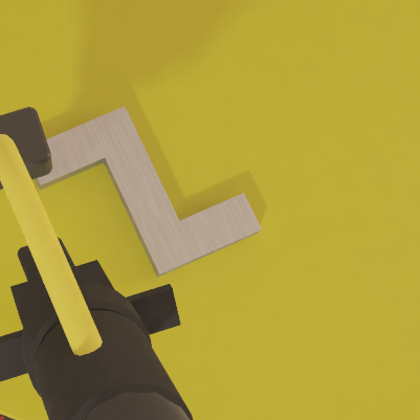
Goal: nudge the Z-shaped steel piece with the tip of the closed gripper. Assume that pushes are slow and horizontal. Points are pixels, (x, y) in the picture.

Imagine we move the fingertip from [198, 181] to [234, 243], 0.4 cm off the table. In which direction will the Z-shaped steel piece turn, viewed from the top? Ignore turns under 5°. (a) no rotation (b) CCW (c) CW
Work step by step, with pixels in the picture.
In the picture, it goes mostly down.
The center of mass is at [140, 191].
The push's line passes right of the center of mass.
Pushing down, right of the center of mass, turns it clockwise.
Answer: c
